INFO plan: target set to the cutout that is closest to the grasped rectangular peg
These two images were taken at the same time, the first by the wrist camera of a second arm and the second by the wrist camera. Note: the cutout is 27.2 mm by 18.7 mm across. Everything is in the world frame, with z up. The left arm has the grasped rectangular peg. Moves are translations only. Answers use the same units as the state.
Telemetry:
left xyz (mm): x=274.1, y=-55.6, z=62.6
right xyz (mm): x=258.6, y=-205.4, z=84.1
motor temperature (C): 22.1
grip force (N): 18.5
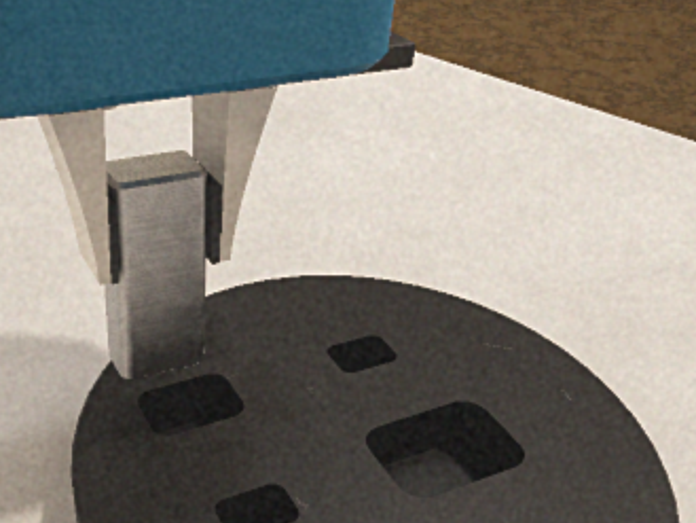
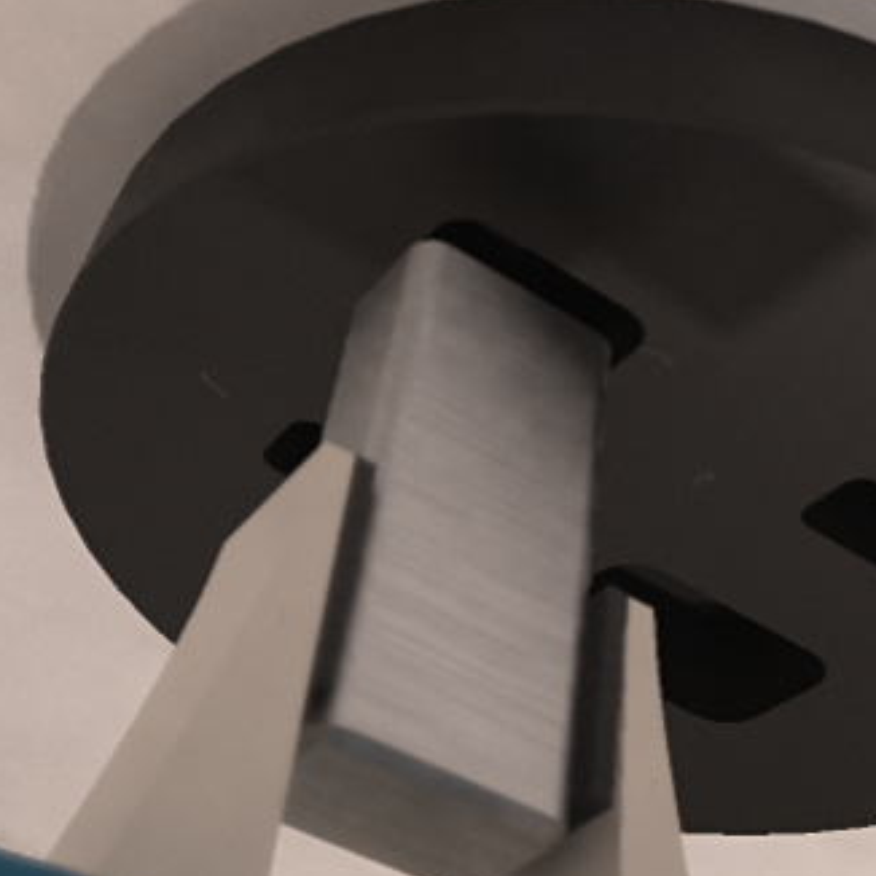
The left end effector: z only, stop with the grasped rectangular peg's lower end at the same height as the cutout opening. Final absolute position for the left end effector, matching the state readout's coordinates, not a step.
x=274.1, y=-55.6, z=50.6
